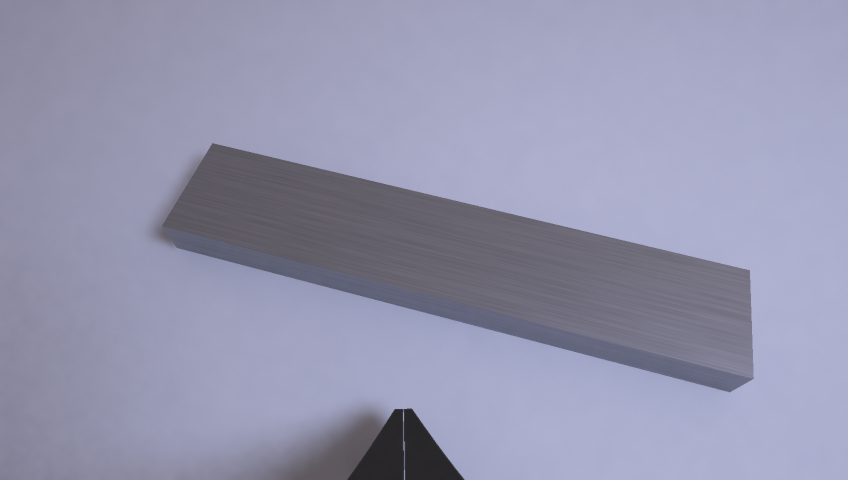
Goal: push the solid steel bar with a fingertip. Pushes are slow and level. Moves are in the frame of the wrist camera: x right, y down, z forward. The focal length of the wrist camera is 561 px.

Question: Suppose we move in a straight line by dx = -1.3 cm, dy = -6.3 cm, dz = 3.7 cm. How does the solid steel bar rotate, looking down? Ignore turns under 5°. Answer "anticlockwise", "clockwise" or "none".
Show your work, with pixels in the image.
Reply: The push goes from (403, 429) to (372, 225).
In the image, it goes mostly up.
The center of mass is at (452, 258). Projected to the push's height, it's at (452, 253).
The push's line passes left of the center of mass.
Pushing up, left of the center of mass, turns it clockwise.
Answer: clockwise
